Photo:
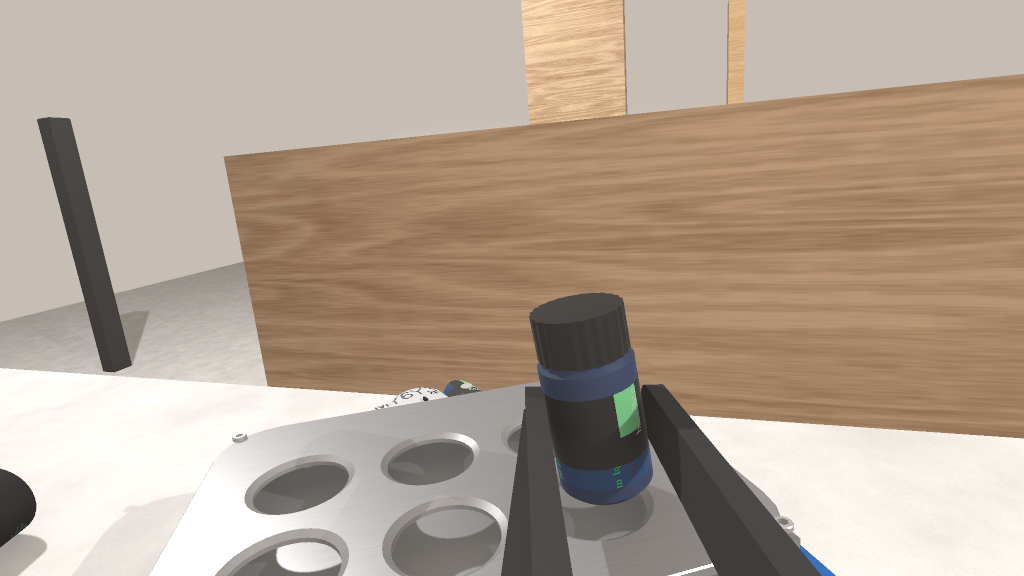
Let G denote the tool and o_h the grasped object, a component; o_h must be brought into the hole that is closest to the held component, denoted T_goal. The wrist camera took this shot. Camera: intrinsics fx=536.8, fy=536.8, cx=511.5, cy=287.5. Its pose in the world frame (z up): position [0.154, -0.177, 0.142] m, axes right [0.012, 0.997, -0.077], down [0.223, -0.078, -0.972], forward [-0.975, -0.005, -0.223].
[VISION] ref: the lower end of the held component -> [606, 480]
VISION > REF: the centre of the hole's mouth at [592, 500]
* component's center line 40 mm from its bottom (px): [582, 343]
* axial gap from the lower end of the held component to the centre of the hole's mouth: 0.6 cm
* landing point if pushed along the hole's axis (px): [607, 498]
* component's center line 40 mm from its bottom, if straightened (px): [601, 340]
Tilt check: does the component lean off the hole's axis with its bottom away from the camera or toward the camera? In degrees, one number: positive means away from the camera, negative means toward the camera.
+1
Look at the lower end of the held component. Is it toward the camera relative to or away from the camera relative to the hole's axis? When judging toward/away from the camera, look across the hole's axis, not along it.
away
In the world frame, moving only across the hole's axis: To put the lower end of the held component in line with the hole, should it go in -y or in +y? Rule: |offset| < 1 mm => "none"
-y
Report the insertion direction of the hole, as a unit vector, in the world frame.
[0.00, 0.00, -1.00]
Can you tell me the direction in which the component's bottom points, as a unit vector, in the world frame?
[-0.01, 0.12, -0.99]
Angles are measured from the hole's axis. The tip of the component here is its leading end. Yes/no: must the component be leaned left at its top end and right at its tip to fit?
no
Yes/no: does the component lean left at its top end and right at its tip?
yes
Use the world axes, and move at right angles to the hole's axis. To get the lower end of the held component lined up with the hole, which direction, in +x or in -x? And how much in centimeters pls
0.0 cm
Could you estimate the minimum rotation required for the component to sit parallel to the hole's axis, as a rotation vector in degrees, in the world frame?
[-7, 0, 0]
